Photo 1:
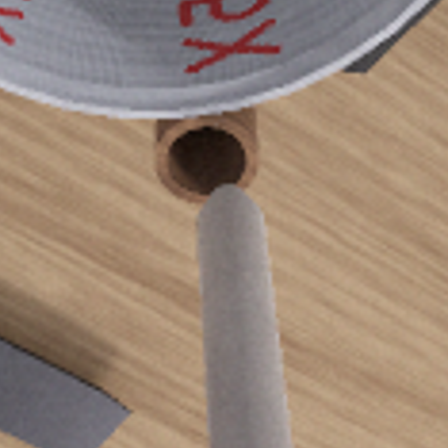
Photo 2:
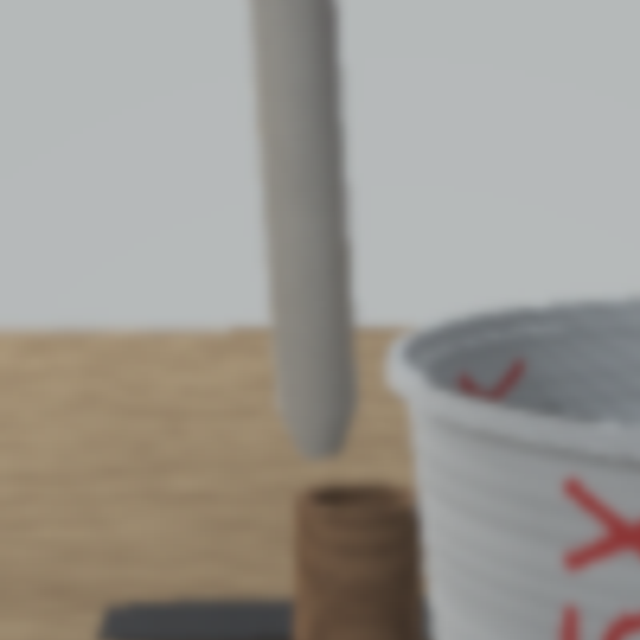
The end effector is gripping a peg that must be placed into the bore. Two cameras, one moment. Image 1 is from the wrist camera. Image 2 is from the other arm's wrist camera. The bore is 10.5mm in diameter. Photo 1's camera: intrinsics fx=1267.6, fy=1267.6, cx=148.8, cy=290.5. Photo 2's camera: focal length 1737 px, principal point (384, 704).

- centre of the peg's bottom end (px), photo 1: (227, 198)
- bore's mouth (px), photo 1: (206, 161)
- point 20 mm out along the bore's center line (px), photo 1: (207, 253)
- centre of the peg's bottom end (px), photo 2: (320, 454)
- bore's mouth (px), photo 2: (357, 497)
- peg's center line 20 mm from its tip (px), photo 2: (308, 259)
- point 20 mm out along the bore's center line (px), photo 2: (356, 305)
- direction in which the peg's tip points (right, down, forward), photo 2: [0.05, 0.94, 0.35]
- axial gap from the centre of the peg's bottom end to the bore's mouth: 4 mm
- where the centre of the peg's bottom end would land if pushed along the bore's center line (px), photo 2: (321, 496)
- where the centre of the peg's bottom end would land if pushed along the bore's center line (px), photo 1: (227, 179)
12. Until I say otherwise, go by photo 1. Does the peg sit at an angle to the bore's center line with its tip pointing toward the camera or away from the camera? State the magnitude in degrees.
2.1° toward
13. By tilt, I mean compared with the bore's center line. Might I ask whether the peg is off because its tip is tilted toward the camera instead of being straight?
Yes
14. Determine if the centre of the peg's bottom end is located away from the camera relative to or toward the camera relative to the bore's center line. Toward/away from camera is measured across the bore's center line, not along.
away
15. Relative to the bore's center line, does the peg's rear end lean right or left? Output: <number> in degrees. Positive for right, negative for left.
1.9
